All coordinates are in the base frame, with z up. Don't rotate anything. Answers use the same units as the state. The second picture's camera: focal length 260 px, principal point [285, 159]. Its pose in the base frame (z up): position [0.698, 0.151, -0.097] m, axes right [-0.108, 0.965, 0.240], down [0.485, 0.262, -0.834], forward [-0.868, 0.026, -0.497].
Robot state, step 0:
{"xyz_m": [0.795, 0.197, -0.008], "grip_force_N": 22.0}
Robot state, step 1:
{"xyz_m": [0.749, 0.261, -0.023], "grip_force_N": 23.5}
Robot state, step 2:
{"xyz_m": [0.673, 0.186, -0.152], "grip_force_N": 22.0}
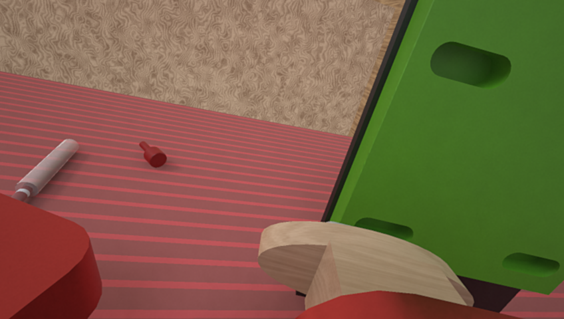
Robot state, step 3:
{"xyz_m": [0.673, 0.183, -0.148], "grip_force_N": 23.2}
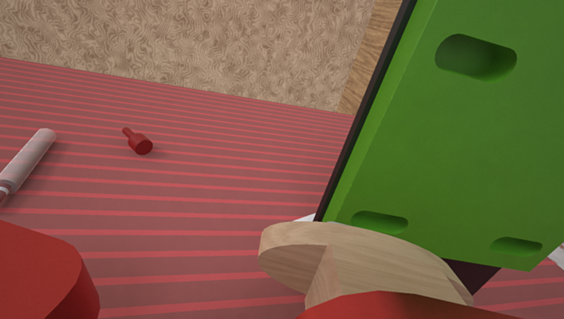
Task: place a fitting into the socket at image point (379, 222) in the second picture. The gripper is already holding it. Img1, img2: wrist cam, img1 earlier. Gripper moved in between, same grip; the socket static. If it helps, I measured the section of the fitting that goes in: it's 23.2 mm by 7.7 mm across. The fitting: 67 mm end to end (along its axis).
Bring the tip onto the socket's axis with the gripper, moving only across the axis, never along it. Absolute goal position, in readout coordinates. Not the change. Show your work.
Now at [0.673, 0.183, -0.148]
Move by [-0.003, 0.022, -0.011]
x: 0.673 - 0.003 = 0.670
y: 0.183 + 0.022 = 0.205
z: -0.148 - 0.011 = -0.159
So: [0.670, 0.205, -0.159]
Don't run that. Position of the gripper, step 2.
[0.673, 0.186, -0.152]
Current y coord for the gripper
0.183 m
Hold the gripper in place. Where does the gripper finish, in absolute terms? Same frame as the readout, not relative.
[0.673, 0.183, -0.148]
